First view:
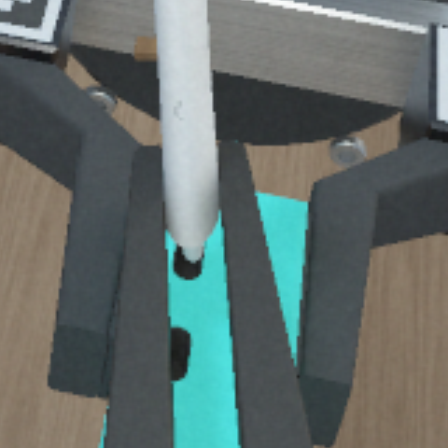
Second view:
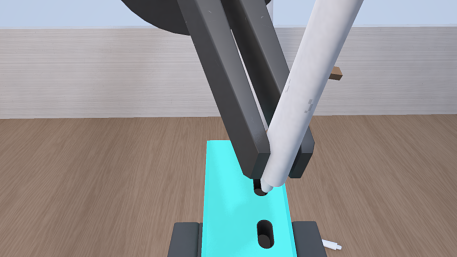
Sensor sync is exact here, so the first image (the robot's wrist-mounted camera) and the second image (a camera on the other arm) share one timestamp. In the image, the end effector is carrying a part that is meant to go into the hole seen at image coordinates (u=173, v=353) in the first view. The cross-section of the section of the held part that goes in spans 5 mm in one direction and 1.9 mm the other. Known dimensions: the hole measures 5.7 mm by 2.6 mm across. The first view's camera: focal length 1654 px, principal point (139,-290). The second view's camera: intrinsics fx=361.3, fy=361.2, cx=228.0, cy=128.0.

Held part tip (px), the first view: (195,244)
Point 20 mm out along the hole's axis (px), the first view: (205,209)
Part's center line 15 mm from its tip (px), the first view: (188,128)
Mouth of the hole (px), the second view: (260,184)
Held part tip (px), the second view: (265,183)
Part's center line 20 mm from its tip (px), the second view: (300,94)
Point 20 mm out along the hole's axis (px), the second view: (267,107)
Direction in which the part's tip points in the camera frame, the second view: [-0.19, 0.73, 0.66]
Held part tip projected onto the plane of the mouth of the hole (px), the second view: (262,210)
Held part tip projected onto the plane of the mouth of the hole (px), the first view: (183,298)
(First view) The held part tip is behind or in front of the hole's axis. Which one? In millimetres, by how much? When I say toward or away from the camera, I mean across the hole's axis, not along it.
6 mm behind
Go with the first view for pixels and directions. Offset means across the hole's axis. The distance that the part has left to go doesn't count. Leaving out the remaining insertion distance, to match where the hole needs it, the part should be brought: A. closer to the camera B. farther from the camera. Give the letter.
A
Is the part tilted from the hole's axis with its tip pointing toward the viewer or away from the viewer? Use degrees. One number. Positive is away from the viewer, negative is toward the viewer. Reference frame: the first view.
0
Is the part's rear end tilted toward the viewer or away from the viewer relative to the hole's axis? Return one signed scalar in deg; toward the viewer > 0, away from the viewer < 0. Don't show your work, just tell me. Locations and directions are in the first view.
0
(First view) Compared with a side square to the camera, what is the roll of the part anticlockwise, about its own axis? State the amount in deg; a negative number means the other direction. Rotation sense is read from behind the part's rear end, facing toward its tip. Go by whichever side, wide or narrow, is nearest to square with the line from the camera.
-9
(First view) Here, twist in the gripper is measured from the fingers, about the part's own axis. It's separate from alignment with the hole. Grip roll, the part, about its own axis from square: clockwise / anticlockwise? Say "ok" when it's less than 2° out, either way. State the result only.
Clockwise
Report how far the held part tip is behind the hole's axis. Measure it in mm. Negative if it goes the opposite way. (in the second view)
-6
